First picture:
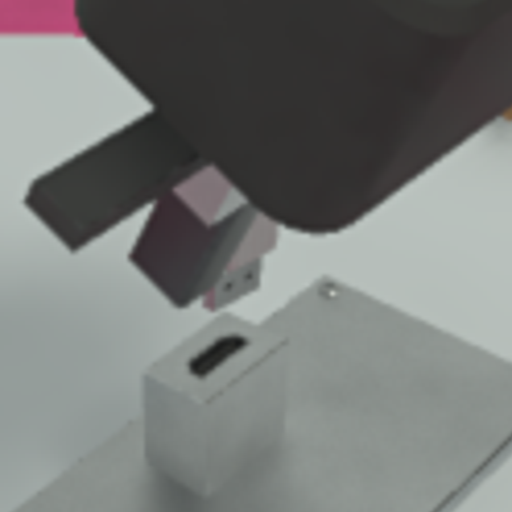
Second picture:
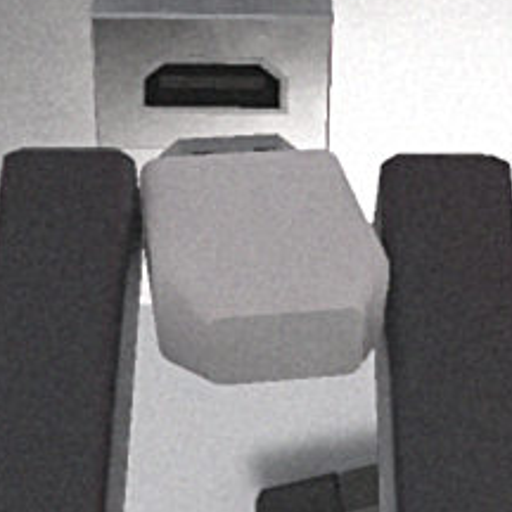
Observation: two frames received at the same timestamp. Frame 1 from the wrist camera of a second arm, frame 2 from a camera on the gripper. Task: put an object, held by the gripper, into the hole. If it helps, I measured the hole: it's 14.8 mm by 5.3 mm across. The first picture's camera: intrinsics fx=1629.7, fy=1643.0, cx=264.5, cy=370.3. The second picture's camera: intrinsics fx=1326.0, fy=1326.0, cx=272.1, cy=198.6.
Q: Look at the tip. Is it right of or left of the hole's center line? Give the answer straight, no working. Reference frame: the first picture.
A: right
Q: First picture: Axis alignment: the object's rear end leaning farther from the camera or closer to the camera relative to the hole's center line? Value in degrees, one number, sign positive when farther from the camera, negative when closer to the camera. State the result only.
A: 9.0
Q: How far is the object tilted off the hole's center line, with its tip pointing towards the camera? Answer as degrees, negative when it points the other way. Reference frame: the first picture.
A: 9.0
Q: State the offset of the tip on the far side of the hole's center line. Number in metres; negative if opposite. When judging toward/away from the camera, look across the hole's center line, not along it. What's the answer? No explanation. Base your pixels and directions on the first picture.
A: 0.001
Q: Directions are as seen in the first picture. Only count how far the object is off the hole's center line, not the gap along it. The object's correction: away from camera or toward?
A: Toward the camera.
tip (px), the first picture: (228, 297)
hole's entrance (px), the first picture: (215, 354)
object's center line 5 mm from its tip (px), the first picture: (229, 273)
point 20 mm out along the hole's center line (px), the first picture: (215, 271)
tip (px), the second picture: (227, 155)
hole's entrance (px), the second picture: (212, 85)
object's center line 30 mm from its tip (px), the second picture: (276, 314)
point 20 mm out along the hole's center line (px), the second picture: (202, 175)
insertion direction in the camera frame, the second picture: [0.00, -0.50, 0.87]
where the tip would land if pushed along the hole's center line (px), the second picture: (232, 97)
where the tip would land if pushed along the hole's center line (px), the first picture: (228, 352)
